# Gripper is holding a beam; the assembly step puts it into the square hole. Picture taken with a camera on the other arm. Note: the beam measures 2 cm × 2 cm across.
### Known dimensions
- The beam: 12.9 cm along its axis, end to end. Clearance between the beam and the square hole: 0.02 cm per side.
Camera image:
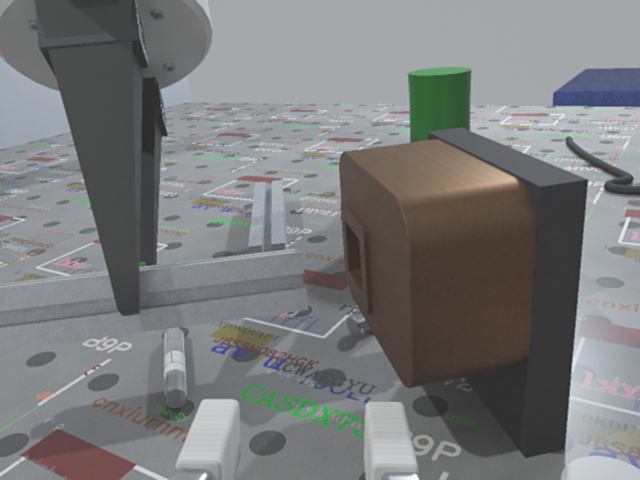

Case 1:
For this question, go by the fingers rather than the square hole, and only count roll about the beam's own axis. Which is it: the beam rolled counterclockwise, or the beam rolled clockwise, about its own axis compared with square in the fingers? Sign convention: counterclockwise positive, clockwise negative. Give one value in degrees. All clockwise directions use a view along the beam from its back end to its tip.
-19

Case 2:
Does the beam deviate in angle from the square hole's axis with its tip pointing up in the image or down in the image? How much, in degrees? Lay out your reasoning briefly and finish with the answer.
Tip at [301, 278]
50 mm back along its center line: [157, 296]
If it were straight, that would be at [158, 301]
The difference has a component of 5.0 px up in the image
At about 2.92 px/mm, that's 5.0 / 2.92 = 1.7 mm
Its back end leans asin(1.7 / 50) = 2° that way, so its tip points down in the image
=> down, 2°

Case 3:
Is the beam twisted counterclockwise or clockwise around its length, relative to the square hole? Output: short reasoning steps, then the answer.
Across its tip, its midline runs from [297, 250] to [304, 305]
Matched to the square hole, that would run from [299, 252] to [302, 303]
So it's rolled about 18° counterclockwise
=> counterclockwise

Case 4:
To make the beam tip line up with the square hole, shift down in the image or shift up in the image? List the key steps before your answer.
Tip at [301, 278], square hole at [353, 256]
Gap along the axis ≈ 20.3 mm
Pushed straight in, it lands at [355, 269]
Its miss has a component of 13.4 px down in the image
Scale that way ≈ 2.76 px/mm
Offset = 13.4 / 2.76 = 4.9 mm
=> up

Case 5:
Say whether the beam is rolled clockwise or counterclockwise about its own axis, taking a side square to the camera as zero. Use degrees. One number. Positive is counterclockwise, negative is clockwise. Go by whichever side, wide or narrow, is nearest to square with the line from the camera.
-6

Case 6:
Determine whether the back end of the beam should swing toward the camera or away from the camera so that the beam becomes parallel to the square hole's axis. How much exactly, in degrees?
away, 1°

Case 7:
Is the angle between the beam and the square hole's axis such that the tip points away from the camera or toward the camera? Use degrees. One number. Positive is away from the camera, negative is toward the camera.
1

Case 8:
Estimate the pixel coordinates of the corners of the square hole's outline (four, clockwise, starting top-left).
[344, 220], [359, 239], [362, 293], [348, 270]

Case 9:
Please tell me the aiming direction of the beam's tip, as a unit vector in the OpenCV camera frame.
[0.98, -0.11, 0.17]

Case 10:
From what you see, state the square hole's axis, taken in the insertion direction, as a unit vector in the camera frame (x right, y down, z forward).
[0.98, -0.15, 0.15]

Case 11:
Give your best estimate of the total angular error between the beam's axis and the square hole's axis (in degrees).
2°
